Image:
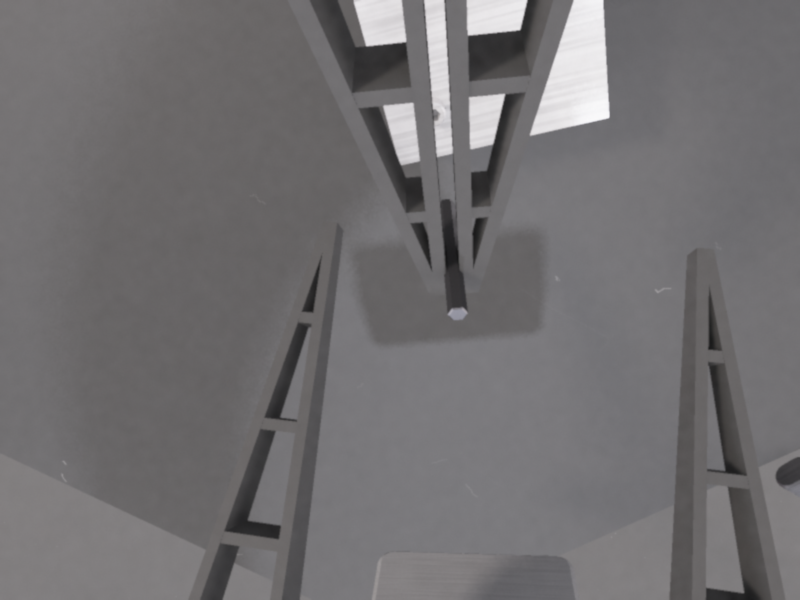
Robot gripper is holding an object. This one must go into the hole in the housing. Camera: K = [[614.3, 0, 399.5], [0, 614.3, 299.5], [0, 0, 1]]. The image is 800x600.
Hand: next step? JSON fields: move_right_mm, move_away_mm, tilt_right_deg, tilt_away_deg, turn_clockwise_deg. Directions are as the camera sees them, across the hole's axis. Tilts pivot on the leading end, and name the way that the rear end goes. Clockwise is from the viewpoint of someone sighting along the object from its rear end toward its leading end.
{"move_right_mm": -1.8, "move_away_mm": -1.2, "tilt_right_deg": -1, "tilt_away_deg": -9, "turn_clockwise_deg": -8}
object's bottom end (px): (446, 204)
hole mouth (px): (433, 115)
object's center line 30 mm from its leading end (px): (457, 307)
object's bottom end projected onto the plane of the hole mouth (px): (440, 119)
